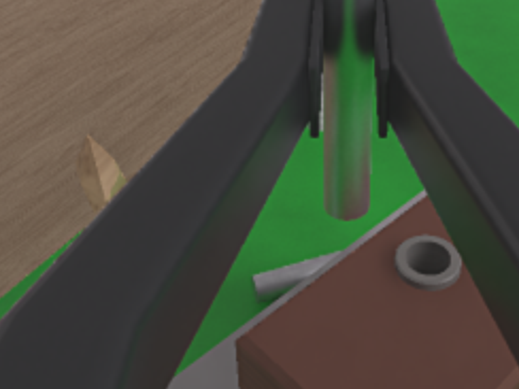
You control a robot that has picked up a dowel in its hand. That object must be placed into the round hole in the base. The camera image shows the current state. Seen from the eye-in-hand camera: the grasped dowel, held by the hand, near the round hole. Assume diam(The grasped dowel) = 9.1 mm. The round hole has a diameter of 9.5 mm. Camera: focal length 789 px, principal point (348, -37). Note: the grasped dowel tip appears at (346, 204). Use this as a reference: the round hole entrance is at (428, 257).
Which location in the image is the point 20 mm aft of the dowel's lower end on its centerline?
(347, 118)

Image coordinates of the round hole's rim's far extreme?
(427, 240)

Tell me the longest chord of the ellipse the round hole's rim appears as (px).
46

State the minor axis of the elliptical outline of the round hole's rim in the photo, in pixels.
34

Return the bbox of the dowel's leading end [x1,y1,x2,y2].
[323, 189, 369, 220]

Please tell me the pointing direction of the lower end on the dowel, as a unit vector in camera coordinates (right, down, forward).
[-0.01, 0.92, 0.38]

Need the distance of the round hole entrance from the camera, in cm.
17.4 cm

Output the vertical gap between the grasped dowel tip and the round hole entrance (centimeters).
1.5

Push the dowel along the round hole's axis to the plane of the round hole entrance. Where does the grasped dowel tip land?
(346, 261)

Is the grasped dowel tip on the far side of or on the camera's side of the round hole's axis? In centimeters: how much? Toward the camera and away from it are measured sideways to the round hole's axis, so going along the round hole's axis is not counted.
0.2 cm to the camera's side

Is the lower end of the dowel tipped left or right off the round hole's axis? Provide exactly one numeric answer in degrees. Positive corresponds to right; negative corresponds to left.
0

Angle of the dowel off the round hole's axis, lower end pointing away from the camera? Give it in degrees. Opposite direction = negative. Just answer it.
-2

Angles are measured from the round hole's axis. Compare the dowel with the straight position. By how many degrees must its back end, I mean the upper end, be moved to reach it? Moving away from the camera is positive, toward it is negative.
-2°

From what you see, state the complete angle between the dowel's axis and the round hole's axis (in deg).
2
